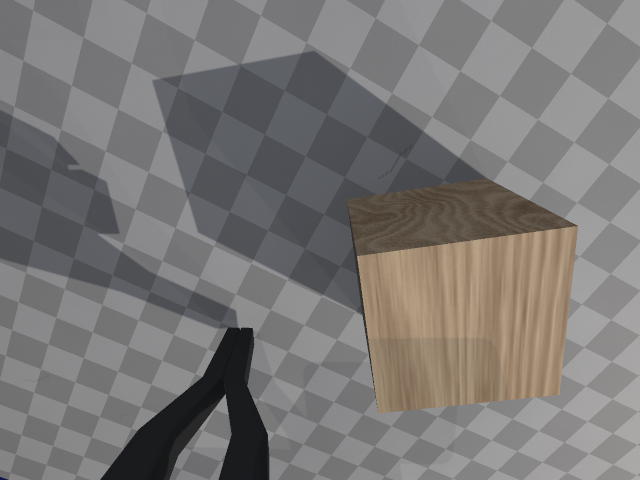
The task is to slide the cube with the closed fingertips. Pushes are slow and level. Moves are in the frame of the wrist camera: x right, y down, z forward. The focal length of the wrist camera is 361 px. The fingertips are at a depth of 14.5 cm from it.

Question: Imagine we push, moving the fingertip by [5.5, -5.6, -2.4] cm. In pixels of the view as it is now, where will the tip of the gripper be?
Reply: [389, 188]

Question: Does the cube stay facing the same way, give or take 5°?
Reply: No.
